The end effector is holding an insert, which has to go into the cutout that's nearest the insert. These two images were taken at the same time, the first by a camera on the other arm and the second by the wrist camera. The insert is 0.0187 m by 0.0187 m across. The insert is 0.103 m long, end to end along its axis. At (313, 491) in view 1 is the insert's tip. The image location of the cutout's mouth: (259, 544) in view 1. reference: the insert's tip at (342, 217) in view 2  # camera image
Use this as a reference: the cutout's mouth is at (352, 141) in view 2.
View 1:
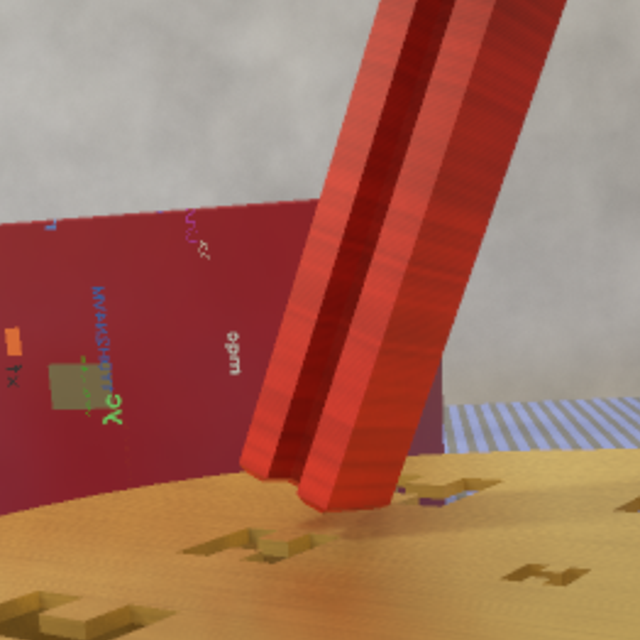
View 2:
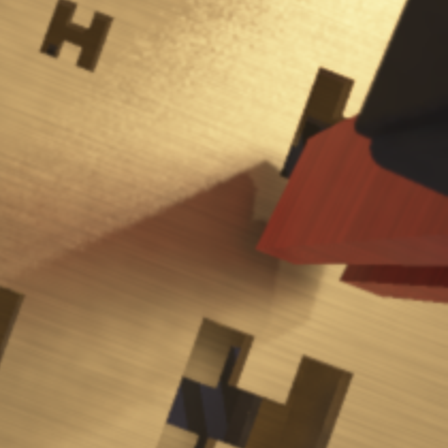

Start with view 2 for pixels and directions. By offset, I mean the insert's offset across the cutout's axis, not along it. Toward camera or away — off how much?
7.8 mm toward the camera.
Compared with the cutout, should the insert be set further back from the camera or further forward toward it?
Further back
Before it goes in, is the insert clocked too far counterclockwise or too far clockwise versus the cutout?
clockwise
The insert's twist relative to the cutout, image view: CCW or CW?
CW
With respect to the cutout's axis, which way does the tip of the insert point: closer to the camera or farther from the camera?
farther
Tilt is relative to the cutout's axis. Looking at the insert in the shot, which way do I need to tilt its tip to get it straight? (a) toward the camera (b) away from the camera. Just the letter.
a
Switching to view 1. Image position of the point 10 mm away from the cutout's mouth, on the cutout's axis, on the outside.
(255, 482)
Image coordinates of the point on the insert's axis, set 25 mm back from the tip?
(360, 346)
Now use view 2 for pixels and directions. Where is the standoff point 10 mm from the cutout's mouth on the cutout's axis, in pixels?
(398, 131)
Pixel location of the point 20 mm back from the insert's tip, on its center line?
(385, 210)
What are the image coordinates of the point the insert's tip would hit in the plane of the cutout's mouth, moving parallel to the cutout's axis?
(317, 219)
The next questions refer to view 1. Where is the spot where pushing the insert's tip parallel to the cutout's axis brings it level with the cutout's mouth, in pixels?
(315, 526)
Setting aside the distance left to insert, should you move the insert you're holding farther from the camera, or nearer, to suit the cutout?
Nearer
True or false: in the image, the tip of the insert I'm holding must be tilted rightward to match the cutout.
True
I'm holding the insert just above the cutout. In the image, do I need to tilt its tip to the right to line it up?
Yes
